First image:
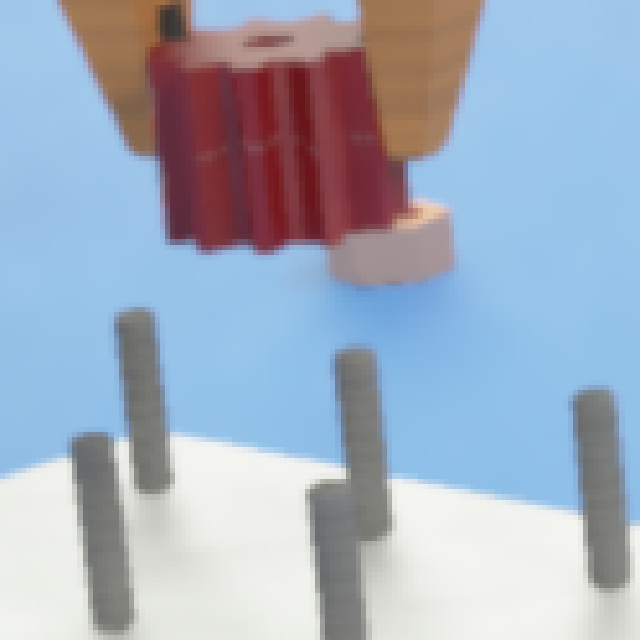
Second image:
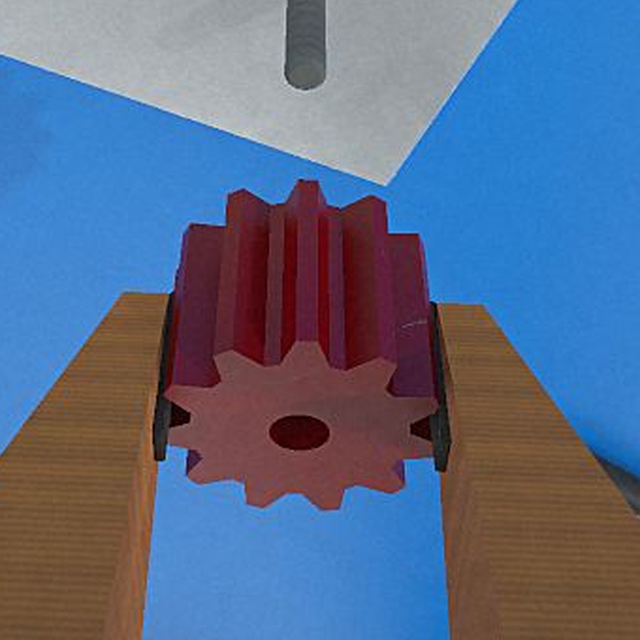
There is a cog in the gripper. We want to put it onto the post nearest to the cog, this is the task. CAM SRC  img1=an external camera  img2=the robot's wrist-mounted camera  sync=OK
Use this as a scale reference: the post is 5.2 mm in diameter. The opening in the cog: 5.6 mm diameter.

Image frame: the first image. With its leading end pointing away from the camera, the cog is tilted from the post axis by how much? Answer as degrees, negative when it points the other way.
0
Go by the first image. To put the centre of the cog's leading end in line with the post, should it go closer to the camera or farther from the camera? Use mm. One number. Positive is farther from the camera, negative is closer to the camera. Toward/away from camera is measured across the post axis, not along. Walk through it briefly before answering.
The first image: leading end at (288, 223), post at (328, 483)
The second image: leading end at (301, 269), post at (305, 77)
Let g be the gap along the axis, d the offset away from the first image's camera, and s the offset to the right in the first image
s ≈ -1.2 mm
In the first image it looks 27.4 mm out along the axis: 0.96 g + 0.26 d = 27.4
In the second image it looks 20.1 mm out along the axis: 0.63 g - 0.7 d - 0.34 s = 20.1
Solving: g = 29.1 mm, d = -2.0 mm
So: 2.0
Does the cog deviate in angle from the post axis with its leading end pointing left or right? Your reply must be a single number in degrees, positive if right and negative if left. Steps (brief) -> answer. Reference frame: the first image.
Leading end at (288, 223)
10 mm back along its center line: (277, 130)
If it were straight, that would be at (277, 130)
The difference has a component of 0.0 px right
At about 9.54 px/mm, that's 0.0 / 9.54 = 0.0 mm
Its back end leans asin(0.0 / 10) = 0° that way
So: 0
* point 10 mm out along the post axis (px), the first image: (318, 392)
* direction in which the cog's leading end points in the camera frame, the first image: [0.09, 0.94, 0.33]
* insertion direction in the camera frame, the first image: [0.09, 0.94, 0.33]
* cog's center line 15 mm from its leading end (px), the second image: (299, 392)
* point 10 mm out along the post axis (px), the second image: (304, 131)
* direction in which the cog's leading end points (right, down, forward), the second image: [0.04, -0.60, 0.80]
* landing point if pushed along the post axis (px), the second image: (303, 92)
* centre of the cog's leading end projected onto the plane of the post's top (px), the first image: (317, 489)
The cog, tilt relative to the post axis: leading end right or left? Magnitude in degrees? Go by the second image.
0°
